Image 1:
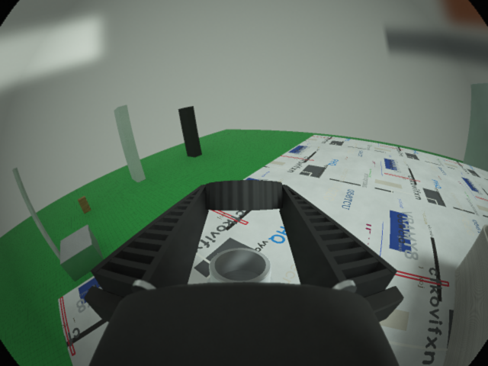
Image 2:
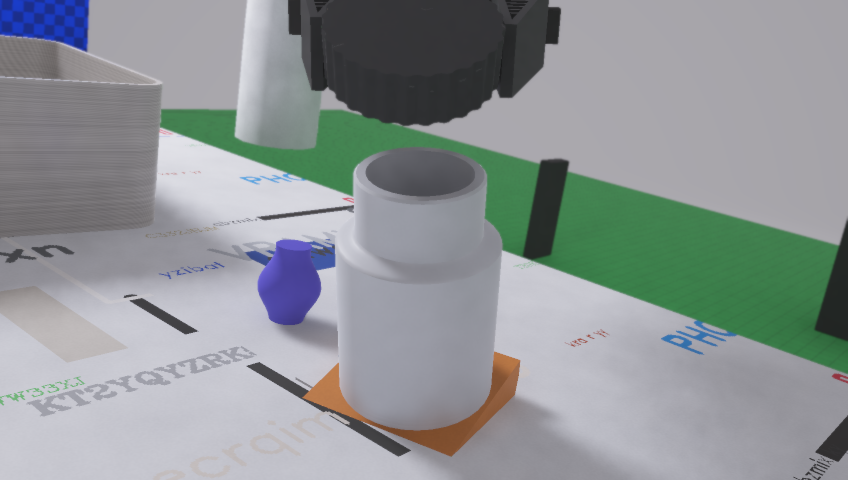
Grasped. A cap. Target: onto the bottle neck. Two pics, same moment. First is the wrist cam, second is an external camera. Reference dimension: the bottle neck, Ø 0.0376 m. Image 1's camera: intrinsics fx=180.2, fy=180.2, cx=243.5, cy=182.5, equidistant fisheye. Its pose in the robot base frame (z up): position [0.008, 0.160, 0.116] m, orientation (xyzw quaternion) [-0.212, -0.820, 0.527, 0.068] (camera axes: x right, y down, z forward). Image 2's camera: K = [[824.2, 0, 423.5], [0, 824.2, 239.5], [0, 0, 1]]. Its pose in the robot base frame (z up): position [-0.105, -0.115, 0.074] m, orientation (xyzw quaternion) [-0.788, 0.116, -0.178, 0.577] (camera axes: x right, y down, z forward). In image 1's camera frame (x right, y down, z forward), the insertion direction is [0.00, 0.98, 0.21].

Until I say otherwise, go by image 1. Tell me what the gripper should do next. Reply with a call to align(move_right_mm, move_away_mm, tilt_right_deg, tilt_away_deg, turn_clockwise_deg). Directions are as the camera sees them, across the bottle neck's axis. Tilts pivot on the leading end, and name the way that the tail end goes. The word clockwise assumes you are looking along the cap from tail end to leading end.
align(-2.4, -9.4, 1, -18, 0)
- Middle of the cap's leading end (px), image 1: (244, 208)
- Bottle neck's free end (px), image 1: (240, 263)
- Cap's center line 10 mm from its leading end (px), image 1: (243, 191)
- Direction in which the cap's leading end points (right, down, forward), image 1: [0.02, 0.99, -0.10]
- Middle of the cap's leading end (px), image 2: (412, 70)
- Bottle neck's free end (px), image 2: (420, 172)
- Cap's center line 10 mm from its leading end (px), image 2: (413, 36)
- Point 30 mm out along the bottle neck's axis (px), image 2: (423, 67)
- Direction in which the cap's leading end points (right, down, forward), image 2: [-0.03, 0.68, 0.74]
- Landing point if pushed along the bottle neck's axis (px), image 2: (410, 186)
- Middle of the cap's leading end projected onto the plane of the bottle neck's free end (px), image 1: (244, 254)
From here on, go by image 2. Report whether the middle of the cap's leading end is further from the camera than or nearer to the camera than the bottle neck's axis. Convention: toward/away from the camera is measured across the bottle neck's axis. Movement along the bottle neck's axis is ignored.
Nearer
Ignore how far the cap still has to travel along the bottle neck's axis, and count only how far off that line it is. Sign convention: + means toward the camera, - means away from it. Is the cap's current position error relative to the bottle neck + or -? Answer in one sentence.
The error is +.
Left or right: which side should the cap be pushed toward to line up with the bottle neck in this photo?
right
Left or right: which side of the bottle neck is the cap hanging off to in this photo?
left
